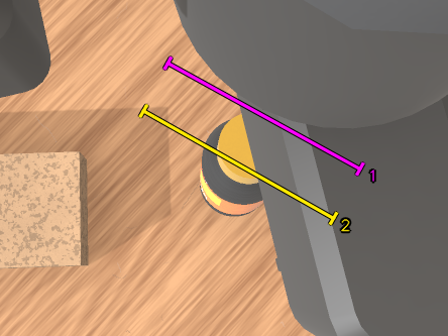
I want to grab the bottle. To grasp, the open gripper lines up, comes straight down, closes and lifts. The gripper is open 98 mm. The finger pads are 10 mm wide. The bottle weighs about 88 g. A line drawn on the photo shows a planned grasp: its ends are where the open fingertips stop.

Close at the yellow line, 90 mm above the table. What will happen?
It's held firmly, and lifts cleanly.
